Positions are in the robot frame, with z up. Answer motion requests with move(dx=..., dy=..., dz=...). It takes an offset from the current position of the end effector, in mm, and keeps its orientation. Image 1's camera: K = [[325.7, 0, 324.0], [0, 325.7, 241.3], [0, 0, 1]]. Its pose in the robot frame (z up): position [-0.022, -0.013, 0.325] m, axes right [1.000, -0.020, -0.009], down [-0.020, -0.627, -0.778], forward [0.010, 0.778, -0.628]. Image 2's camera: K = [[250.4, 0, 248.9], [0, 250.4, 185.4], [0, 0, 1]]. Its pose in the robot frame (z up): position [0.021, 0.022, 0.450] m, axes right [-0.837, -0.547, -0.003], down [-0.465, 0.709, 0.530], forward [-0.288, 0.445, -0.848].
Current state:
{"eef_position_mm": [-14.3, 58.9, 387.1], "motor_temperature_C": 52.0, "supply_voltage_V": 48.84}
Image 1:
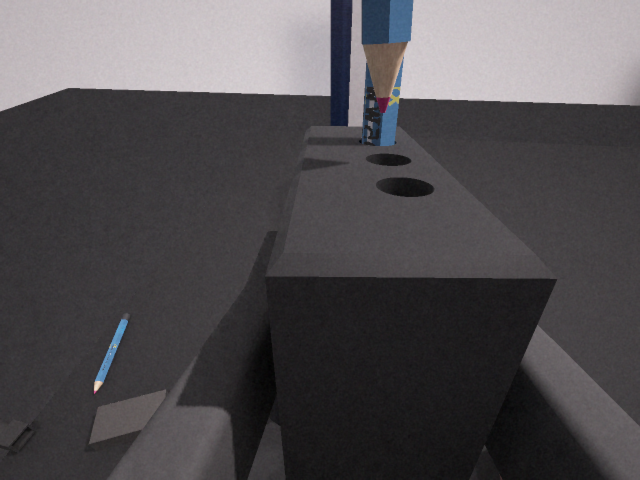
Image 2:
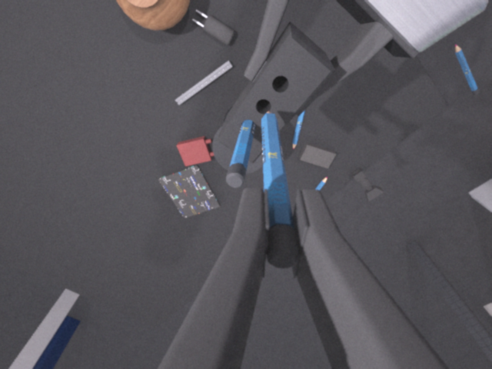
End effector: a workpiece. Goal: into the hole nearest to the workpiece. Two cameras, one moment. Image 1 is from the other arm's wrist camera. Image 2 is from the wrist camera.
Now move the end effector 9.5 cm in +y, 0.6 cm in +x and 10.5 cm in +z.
move(dx=6.0, dy=95.0, dz=105.0)
